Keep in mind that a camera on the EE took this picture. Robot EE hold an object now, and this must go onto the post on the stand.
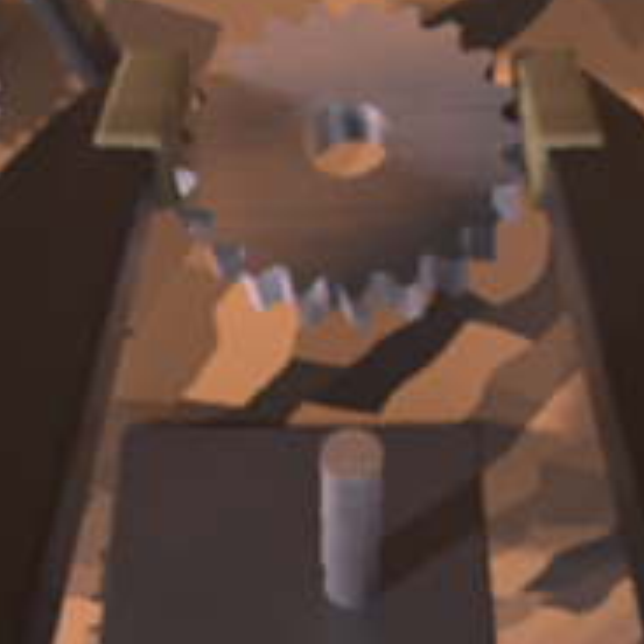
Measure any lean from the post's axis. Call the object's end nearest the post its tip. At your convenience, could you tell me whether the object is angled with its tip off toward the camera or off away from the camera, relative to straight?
Away
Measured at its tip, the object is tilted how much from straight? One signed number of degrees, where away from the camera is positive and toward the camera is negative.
+10°
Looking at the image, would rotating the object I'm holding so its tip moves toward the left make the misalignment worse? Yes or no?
No
